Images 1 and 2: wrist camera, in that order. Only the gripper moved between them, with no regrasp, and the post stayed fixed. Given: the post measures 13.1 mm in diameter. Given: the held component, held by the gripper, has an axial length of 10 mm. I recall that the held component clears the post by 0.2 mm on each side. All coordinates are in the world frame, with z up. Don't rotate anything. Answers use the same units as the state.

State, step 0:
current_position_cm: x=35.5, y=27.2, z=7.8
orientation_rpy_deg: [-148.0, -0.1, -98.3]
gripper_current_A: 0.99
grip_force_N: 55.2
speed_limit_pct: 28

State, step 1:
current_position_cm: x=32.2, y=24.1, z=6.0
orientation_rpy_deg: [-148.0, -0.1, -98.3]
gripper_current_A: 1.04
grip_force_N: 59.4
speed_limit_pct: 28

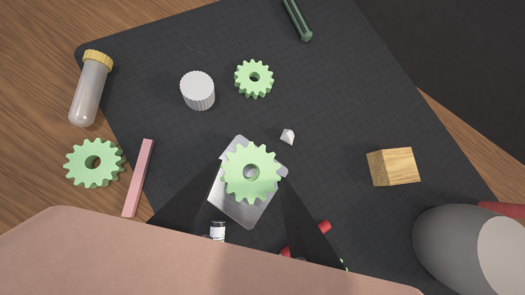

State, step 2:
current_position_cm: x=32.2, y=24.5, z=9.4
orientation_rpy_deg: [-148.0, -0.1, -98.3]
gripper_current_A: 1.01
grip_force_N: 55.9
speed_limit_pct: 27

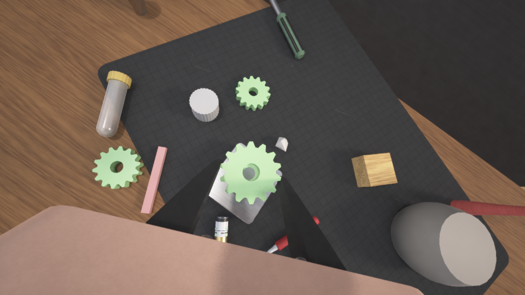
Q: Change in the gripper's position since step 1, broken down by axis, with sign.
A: x=0.0, y=0.4, z=3.4

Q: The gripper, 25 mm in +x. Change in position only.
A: x=2.5, y=0.0, z=0.0

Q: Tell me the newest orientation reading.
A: [-148.0, -0.1, -98.3]
